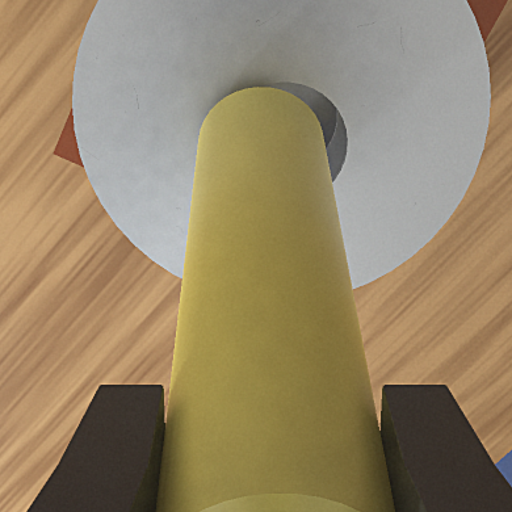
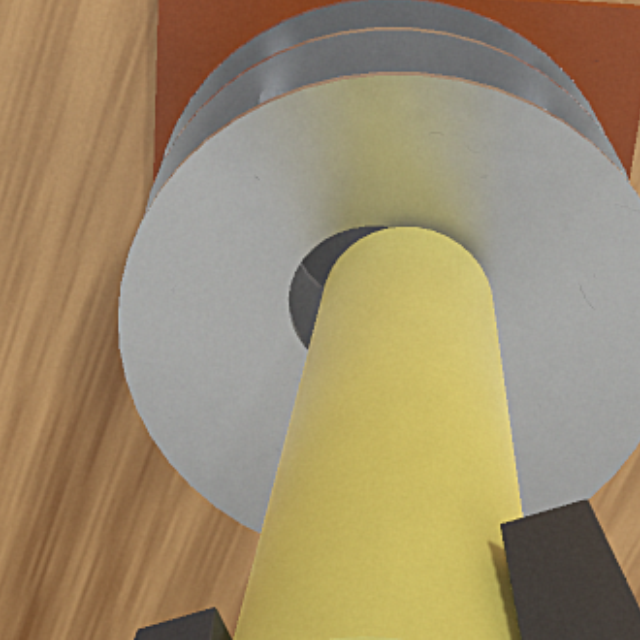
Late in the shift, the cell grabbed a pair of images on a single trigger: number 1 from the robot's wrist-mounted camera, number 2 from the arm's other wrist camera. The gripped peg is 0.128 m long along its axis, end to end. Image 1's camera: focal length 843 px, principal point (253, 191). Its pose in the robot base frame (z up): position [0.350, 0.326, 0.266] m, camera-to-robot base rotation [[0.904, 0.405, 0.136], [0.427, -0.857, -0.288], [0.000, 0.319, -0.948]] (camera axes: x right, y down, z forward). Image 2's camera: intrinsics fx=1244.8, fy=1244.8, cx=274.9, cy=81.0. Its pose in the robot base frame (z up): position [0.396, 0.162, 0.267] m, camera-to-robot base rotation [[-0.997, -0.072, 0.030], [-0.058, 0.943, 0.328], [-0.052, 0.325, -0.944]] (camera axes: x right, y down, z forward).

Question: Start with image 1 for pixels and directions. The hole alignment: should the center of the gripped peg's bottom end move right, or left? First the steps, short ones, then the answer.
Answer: Tip at (260, 143), hole at (284, 144)
Gap along the axis ≈ 2.7 mm
Pushed straight in, it lands at (260, 140)
Its miss has a component of 23.3 px left
Scale that way ≈ 3.89 px/mm
Offset = 23.3 / 3.89 = 6.0 mm
Answer: Right

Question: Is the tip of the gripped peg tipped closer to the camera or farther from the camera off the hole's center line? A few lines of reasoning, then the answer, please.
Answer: If it were straight, the gripped peg would be seen about 15° from end-on
It's seen about 25° from end-on
Its tail end leans 25 - 15 = 10° farther from the camera, so its tip points closer to the camera
Answer: Closer

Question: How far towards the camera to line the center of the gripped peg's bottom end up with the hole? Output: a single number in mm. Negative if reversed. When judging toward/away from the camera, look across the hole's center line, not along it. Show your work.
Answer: Image 1: tip at (260, 143), hole at (284, 144)
Image 2: tip at (407, 306), hole at (374, 303)
Let g be the gap along the axis, d the offset away from image 1's camera, and s the offset to the right in image 1
s ≈ -6.0 mm
In image 1 it looks -1.2 mm out along the axis: 0.27 g + 0.96 d + 0.05 s = -1.2
In image 2 it looks 0.6 mm out along the axis: 0.49 g - 0.8 d + 0.34 s = 0.6
Solving: g = 2.6 mm, d = -1.7 mm
Answer: -1.7

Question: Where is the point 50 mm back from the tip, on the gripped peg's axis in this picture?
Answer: (264, 249)

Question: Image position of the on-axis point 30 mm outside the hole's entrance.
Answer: (289, 180)

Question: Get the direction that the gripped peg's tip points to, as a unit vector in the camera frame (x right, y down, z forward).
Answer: [-0.01, -0.48, 0.88]

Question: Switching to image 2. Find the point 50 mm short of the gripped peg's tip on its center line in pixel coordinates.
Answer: (400, 422)

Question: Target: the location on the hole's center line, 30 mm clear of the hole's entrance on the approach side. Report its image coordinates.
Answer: (378, 392)

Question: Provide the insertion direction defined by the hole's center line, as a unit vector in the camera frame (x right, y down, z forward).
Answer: [0.05, -0.33, 0.94]

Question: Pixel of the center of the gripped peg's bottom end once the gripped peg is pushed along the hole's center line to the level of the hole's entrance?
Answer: (406, 299)

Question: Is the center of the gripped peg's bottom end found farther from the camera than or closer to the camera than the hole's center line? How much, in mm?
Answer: Closer, 0.6 mm

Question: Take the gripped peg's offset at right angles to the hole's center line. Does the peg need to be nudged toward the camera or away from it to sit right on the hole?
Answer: Away from it
